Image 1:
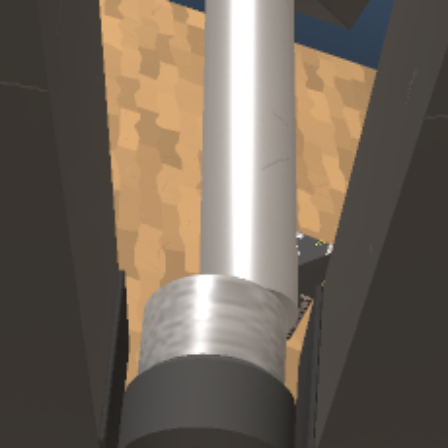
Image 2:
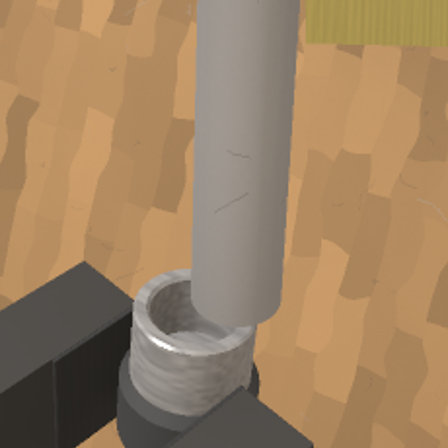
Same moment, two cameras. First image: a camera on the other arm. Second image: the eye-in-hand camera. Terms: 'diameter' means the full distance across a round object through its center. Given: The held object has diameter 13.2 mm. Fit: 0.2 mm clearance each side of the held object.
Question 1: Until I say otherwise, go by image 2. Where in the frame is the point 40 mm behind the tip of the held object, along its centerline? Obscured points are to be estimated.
(246, 51)
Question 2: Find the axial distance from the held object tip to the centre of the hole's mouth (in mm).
3.1 mm
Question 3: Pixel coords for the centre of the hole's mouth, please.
(196, 307)
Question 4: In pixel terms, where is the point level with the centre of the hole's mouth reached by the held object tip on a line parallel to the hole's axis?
(234, 312)
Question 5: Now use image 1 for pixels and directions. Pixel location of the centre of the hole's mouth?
(215, 317)
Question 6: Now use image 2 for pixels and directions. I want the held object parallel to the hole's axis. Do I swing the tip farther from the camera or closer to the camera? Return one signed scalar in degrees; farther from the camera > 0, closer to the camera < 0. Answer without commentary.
0.5
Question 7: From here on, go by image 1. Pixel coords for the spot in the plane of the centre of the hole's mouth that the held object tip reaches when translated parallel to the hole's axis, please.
(247, 335)
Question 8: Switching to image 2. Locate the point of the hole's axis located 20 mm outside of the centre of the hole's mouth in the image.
(206, 195)
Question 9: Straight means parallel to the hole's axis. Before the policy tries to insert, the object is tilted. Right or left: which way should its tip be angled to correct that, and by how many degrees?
Left, 3.2 degrees
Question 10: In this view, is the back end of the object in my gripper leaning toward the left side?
Yes
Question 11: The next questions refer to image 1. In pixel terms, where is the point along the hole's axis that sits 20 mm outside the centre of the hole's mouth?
(224, 194)
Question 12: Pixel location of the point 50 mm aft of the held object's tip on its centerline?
(249, 28)
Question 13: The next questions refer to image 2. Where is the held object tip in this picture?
(236, 296)
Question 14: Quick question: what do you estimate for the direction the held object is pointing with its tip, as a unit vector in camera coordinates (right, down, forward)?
[-0.03, 0.92, 0.39]
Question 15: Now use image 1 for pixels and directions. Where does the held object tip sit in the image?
(248, 316)
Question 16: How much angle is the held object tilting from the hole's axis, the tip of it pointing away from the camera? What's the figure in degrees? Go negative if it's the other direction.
1.8
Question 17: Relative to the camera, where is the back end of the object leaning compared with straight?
Toward the camera
